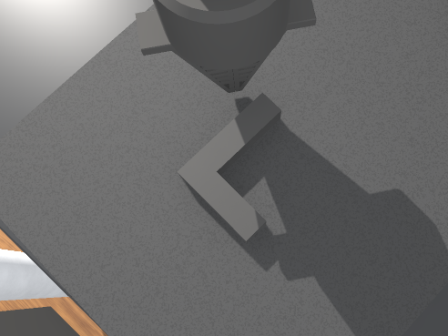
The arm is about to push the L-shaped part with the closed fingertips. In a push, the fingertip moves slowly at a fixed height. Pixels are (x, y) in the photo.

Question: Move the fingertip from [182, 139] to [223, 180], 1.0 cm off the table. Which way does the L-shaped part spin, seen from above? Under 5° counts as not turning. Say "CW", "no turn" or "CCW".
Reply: CCW
